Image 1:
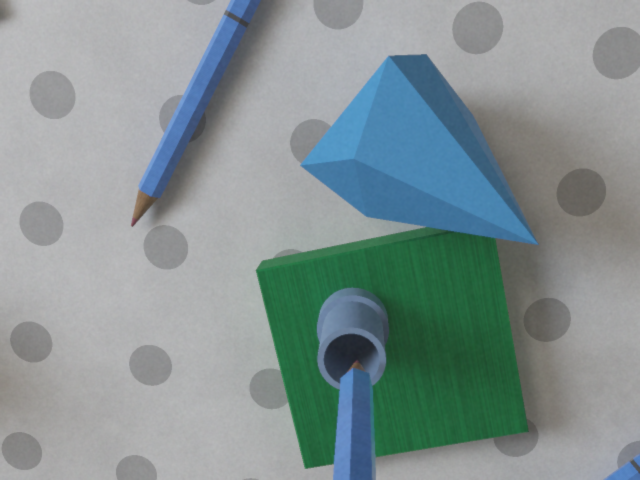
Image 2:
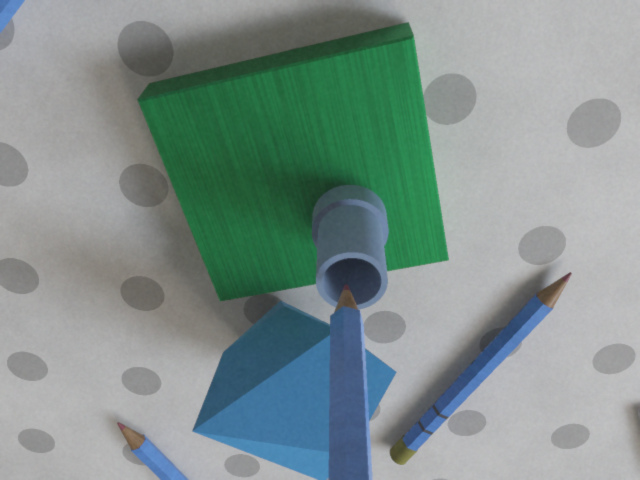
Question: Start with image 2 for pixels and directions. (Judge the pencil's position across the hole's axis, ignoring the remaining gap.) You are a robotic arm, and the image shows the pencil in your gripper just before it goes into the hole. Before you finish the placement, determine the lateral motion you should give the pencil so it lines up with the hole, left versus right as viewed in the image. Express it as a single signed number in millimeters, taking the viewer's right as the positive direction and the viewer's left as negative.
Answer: +1.7 mm
